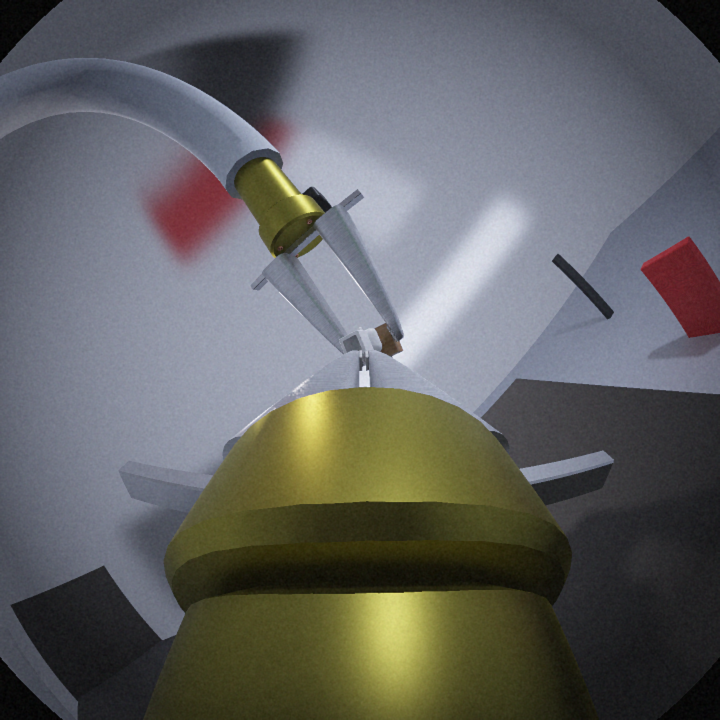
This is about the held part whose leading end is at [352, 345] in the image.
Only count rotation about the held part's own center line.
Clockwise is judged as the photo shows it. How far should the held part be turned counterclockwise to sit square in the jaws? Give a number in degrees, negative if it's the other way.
+11.0

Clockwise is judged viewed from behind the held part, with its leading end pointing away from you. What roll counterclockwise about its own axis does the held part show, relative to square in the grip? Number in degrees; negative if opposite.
+11.0
